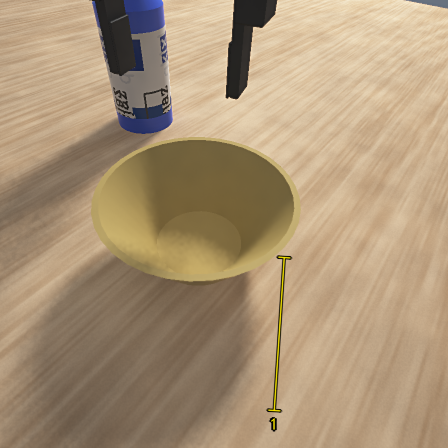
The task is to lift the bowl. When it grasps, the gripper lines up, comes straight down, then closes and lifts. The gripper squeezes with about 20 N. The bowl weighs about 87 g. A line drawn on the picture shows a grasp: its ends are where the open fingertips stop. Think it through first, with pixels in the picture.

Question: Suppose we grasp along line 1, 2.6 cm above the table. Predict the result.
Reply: Open fingertips: (274, 410) and (284, 257)
Way in: a finger hits the bowl at (293, 233).
Answer: A finger hits the bowl on the way in.
